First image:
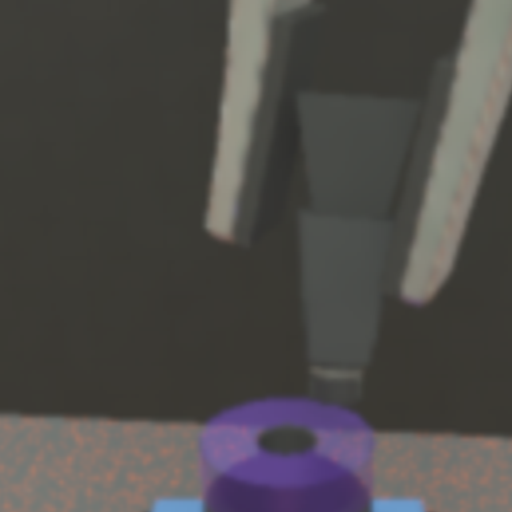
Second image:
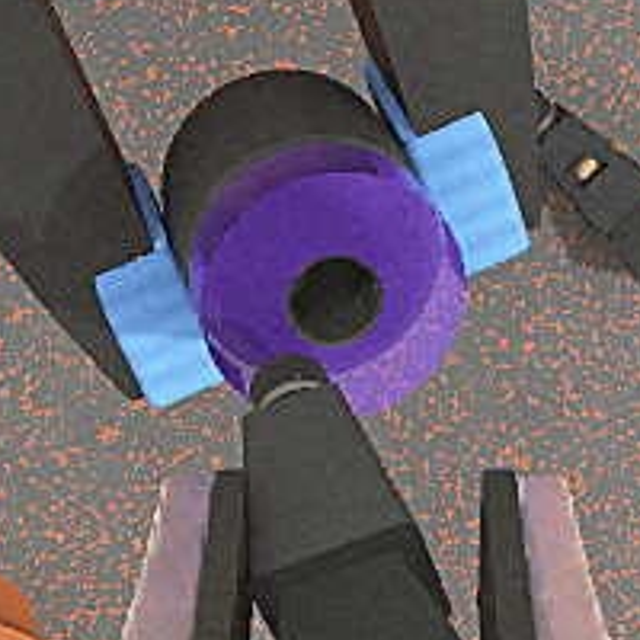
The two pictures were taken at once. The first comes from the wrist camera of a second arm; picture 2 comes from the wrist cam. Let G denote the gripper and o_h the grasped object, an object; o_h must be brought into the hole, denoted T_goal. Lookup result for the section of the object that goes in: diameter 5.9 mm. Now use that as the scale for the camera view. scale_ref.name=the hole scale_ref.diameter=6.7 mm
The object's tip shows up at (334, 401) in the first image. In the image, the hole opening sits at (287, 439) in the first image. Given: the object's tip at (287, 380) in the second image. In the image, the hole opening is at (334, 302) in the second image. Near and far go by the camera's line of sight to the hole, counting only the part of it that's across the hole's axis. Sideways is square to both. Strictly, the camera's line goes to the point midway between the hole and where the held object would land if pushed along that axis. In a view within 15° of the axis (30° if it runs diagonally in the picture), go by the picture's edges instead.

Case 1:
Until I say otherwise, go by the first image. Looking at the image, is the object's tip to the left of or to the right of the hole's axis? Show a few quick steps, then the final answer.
Tip at (334, 401), hole at (287, 439)
Gap along the axis ≈ 3.7 mm
Pushed straight in, it lands at (334, 429)
Its miss has a component of 47.0 px right
Scale that way ≈ 8.62 px/mm
Offset = 47.0 / 8.62 = 5.5 mm
=> Right

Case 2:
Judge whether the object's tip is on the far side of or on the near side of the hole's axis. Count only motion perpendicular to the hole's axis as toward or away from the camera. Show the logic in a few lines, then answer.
The first image: tip at (334, 401), hole at (287, 439)
The second image: tip at (287, 380), hole at (334, 302)
Let g be the gap along the axis, d the offset away from the first image's camera, and s the offset to the right in the first image
s ≈ 5.5 mm
In the first image it looks 4.4 mm out along the axis: 0.87 g + 0.5 d - 0.01 s = 4.4
In the second image it looks 3.6 mm out along the axis: 0.44 g + 0.9 d - 0.05 s = 3.6
Solving: g = 3.7 mm, d = 2.5 mm
=> Far side

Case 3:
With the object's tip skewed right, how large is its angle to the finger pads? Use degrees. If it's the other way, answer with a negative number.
13

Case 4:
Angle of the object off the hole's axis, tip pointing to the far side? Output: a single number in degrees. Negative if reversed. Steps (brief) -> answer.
If it were straight, the object would be seen about 62° from end-on
It's seen about 77° from end-on
Its rear end leans 77 - 62 = 15° to the far side, so its tip points to the near side
=> -15

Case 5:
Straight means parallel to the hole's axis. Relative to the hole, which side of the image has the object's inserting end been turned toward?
Left
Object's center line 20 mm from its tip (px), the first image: (346, 230)
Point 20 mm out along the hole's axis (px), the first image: (286, 280)
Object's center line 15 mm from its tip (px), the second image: (330, 526)
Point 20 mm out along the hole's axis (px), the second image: (393, 425)
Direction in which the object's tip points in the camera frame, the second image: [-0.22, -0.72, 0.66]
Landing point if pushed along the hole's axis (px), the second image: (278, 359)

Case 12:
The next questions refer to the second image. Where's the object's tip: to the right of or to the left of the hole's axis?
Left

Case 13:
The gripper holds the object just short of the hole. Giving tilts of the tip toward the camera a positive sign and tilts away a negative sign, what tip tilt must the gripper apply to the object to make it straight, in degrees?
-15°

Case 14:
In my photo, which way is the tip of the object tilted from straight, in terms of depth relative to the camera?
Toward the camera
